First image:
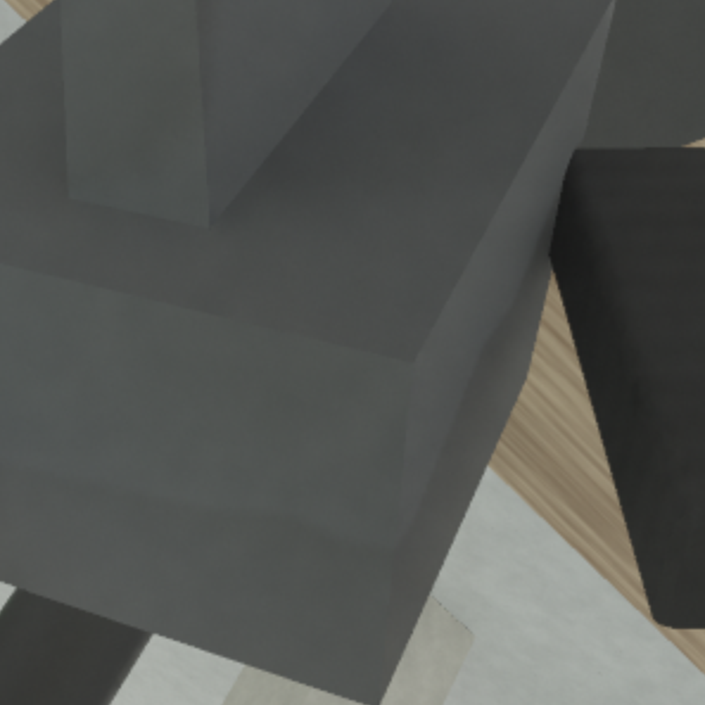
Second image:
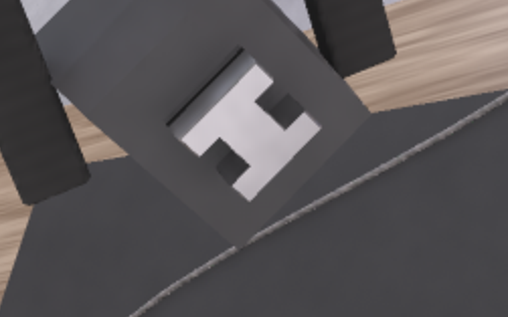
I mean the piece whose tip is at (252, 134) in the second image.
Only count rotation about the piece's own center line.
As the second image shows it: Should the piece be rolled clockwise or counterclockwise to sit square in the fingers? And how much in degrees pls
clockwise, 25°
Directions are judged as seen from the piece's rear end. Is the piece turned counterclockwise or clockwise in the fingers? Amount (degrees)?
clockwise, 25°
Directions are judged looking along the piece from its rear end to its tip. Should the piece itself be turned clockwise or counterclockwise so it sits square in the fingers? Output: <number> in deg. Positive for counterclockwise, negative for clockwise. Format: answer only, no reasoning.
25
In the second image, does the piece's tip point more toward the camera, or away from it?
toward
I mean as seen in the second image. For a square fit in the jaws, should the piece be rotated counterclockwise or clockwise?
clockwise
